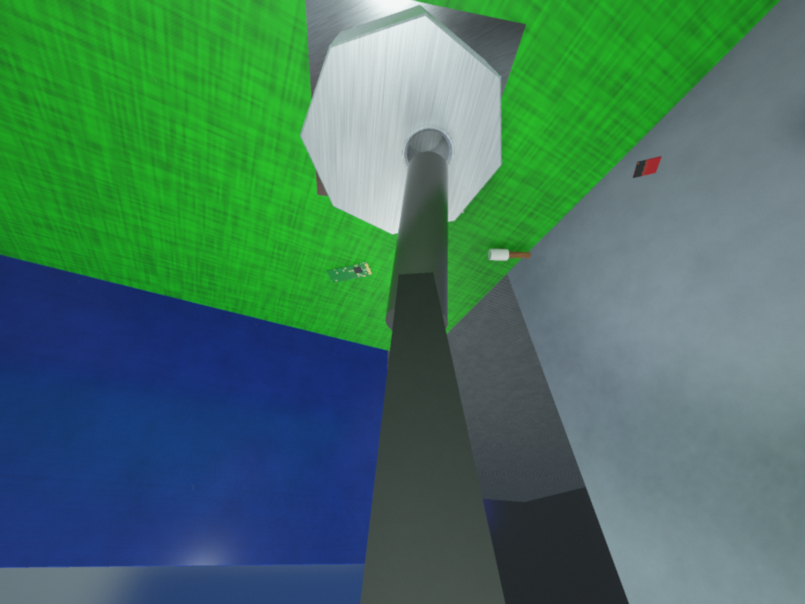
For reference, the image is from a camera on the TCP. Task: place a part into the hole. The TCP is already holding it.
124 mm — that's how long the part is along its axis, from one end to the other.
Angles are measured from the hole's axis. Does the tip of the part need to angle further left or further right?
Further left
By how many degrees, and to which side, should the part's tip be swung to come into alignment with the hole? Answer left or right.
8 degrees, left
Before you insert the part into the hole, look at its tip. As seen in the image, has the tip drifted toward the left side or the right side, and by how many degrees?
The right side, 8 degrees
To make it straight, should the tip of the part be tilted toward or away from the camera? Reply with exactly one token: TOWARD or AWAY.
AWAY
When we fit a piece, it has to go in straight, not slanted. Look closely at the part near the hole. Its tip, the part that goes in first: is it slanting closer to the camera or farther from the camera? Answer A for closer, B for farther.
A
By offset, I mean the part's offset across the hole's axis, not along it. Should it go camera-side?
Yes.
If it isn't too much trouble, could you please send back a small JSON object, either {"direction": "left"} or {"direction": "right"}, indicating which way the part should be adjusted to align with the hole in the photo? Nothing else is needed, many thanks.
{"direction": "right"}
